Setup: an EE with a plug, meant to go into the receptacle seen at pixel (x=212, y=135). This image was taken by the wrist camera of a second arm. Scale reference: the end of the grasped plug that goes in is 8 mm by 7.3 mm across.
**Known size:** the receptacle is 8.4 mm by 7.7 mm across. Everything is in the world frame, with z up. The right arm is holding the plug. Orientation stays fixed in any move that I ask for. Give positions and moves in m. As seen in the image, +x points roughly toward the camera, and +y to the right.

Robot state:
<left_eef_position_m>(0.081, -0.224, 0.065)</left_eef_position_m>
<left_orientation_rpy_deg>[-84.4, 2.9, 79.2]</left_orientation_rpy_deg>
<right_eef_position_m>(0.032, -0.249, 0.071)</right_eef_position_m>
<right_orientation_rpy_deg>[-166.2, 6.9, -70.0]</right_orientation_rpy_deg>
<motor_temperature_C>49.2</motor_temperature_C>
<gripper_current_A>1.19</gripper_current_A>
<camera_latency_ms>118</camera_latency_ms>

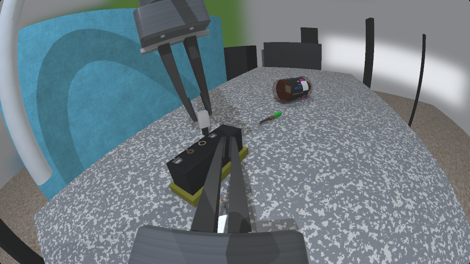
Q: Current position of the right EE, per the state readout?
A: (0.032, -0.249, 0.071)
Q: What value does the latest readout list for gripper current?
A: 1.19 A
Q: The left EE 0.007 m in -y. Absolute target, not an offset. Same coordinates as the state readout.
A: (0.081, -0.231, 0.065)
